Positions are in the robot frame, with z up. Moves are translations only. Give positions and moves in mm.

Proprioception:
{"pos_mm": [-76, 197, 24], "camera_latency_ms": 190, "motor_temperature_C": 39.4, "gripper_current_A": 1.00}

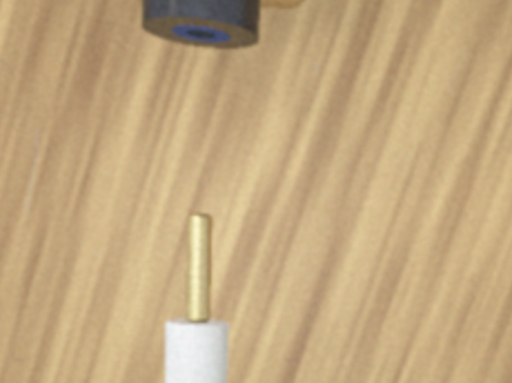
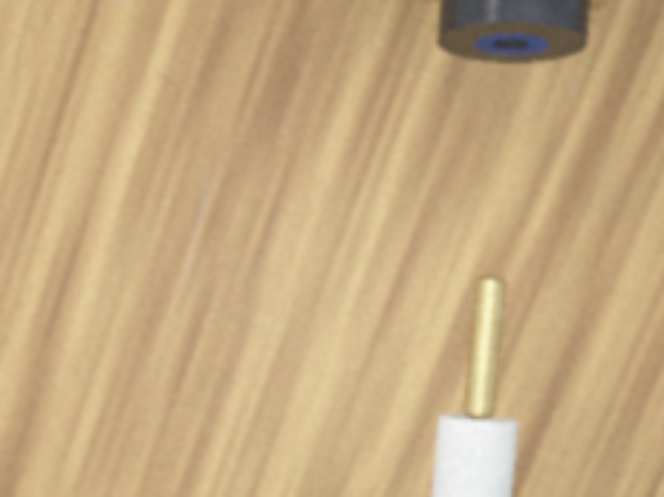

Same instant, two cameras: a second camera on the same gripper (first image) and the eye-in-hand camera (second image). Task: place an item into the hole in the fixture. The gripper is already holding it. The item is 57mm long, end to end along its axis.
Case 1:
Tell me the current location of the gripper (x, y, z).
[-76, 197, 24]
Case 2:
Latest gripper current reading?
1.00 A
